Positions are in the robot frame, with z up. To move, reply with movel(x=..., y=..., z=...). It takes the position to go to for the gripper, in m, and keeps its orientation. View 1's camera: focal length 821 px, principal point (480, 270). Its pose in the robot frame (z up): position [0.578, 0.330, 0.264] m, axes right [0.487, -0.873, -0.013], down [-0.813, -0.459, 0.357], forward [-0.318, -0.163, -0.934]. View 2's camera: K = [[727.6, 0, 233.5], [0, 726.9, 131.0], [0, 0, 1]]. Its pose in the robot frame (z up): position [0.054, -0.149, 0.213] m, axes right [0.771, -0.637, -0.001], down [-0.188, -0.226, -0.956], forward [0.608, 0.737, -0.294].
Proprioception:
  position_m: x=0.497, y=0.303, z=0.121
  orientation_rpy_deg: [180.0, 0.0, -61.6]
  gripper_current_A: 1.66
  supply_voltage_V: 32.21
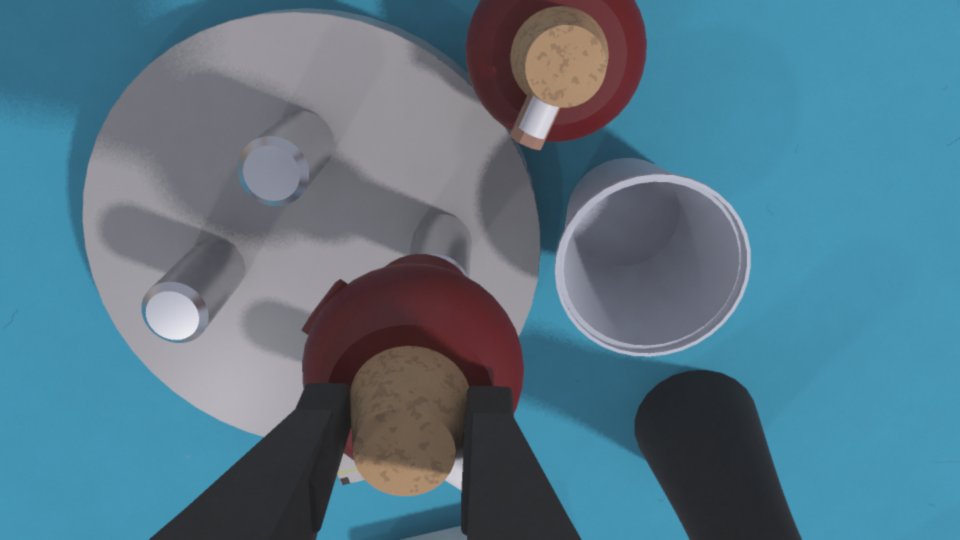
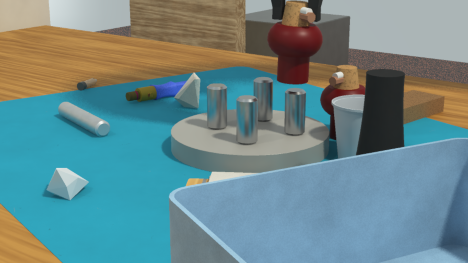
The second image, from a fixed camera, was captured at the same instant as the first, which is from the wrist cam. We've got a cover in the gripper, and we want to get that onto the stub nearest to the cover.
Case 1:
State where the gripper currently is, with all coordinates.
x=0.497, y=0.303, z=0.121
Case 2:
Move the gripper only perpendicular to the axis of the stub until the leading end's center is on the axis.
movel(x=0.499, y=0.301, z=0.121)
